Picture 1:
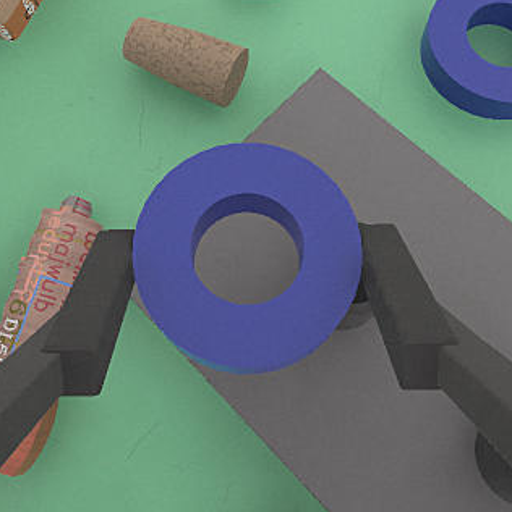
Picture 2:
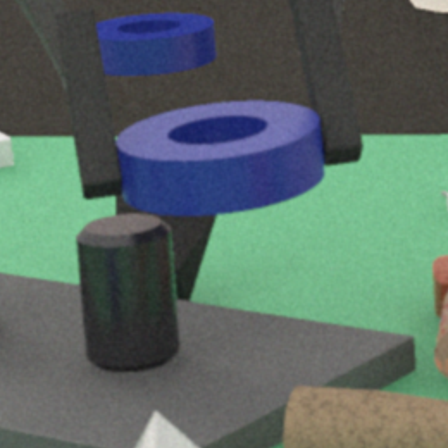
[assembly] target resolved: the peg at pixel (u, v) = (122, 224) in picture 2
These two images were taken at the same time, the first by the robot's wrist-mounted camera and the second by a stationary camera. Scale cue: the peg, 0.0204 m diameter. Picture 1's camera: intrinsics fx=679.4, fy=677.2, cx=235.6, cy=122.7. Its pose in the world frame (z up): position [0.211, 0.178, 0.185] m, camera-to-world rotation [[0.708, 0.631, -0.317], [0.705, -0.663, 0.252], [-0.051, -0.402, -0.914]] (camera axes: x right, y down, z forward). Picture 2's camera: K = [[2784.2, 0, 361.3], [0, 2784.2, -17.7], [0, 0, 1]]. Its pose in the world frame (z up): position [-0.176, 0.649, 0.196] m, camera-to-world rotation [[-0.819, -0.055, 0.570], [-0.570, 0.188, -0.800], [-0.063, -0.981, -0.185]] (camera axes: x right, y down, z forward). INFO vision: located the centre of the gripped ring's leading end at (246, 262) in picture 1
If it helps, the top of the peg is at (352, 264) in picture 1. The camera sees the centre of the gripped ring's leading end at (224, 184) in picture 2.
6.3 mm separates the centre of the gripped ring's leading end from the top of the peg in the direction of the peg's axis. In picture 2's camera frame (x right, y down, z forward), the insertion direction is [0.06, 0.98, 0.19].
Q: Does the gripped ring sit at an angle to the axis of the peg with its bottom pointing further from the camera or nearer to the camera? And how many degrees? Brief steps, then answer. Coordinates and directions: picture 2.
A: If it were straight, the gripped ring would be seen about 75° from end-on
It's seen about 73° from end-on
Its upper end leans 75 - 73 = 2° nearer to the camera, so its bottom points further from the camera
Answer: 2° further
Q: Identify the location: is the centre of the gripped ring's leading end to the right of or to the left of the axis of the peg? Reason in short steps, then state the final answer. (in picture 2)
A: Bottom at (224, 184), peg at (122, 224)
Gap along the axis ≈ 6.3 mm
Pushed straight on, it lands at (226, 212)
Its miss has a component of 104.1 px to the right
Scale that way ≈ 4.67 px/mm
Offset = 104.1 / 4.67 = 22.3 mm
Answer: Right
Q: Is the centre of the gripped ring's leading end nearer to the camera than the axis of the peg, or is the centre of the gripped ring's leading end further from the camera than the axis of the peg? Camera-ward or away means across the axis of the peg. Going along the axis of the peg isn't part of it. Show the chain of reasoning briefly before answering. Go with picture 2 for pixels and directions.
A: Picture 2: bottom at (224, 184), peg at (122, 224)
Picture 1: bottom at (246, 262), peg at (352, 264)
Let g be the gap along the axis, d the offset away from picture 2's camera, and s the offset to the right in picture 2
s ≈ 22.3 mm
In picture 2 it looks 6.7 mm out along the axis: 0.96 g + 0.26 d - 0.01 s = 6.7
In picture 1 it looks -9.9 mm out along the axis: 0.23 g - 0.88 d - 0.4 s = -9.9
Solving: g = 6.5 mm, d = 2.8 mm
Answer: Further
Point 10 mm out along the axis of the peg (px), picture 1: (358, 254)
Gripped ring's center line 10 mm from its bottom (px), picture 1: (247, 249)
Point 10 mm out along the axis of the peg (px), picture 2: (118, 179)
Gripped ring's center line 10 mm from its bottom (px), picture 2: (218, 139)
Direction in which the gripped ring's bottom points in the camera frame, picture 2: [0.10, 0.97, 0.22]
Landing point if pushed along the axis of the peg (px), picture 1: (247, 268)
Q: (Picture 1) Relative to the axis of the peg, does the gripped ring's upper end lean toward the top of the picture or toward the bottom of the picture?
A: Up
